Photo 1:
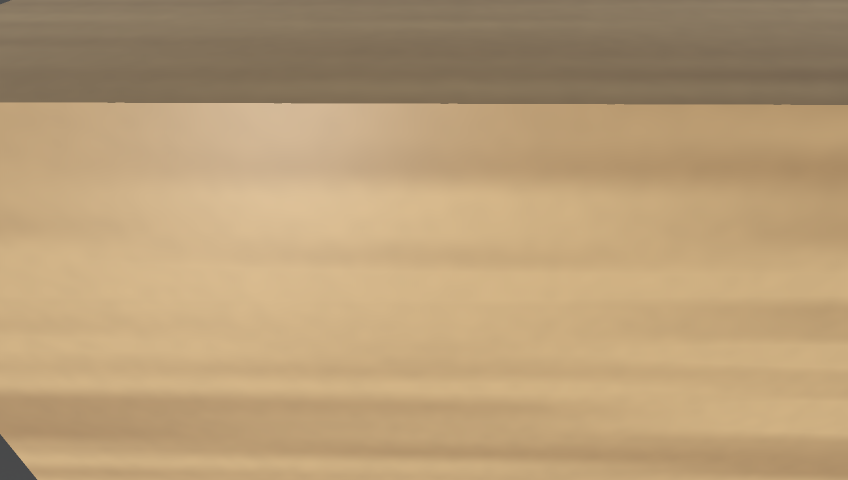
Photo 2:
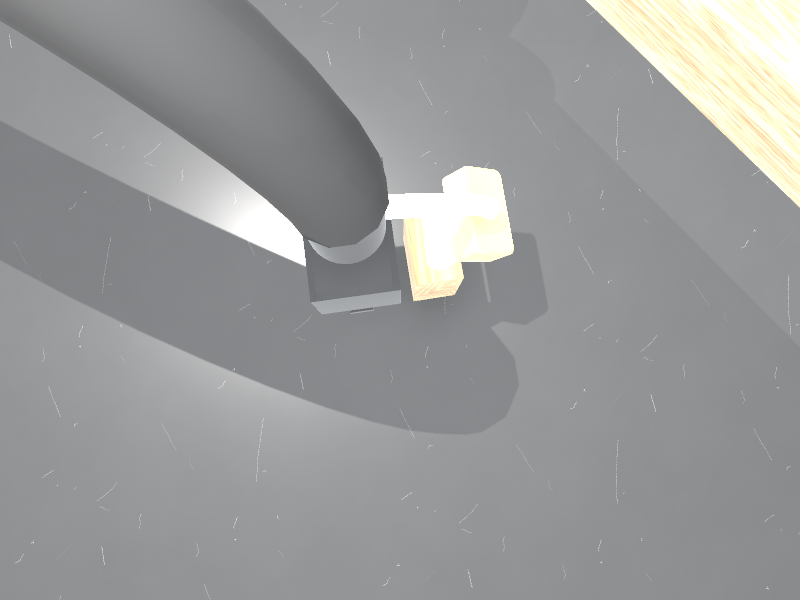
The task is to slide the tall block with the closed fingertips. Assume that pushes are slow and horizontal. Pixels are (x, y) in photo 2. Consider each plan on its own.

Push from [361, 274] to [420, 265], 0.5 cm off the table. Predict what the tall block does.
It slides along with almost no turn.

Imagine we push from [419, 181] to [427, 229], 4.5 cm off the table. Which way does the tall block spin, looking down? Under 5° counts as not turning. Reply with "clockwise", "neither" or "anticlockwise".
neither

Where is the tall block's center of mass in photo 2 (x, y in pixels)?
[430, 256]

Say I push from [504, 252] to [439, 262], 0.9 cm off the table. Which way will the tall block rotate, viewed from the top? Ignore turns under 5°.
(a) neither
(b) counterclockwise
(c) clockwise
a

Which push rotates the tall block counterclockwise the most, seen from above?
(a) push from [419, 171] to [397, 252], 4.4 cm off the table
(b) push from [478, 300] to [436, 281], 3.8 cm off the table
(a)
